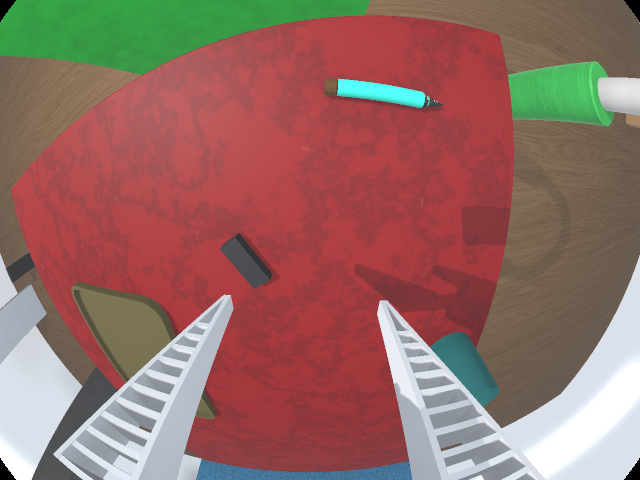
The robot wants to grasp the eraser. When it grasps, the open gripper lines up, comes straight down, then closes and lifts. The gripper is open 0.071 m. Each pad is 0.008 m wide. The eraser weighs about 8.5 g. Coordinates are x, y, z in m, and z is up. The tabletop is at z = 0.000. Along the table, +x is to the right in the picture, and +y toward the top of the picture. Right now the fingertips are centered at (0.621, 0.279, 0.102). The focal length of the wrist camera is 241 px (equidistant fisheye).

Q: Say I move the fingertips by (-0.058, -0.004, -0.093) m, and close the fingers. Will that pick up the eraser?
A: No

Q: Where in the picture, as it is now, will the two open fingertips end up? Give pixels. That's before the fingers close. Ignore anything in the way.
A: (206, 237) and (284, 239)

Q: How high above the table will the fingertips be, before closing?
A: 0.009 m

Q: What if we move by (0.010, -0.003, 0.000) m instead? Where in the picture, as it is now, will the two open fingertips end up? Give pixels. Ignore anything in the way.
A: (252, 308) and (396, 311)

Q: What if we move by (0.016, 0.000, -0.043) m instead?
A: (276, 261) and (388, 264)

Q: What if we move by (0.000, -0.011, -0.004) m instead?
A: (238, 312) and (374, 317)

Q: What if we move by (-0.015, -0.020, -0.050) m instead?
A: (239, 279) and (339, 284)

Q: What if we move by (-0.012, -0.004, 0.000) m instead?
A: (211, 306) and (353, 314)

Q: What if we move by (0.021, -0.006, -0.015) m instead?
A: (279, 296) and (408, 297)

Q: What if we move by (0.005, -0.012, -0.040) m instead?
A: (260, 279) and (370, 283)

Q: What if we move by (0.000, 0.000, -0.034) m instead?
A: (249, 268) and (367, 271)
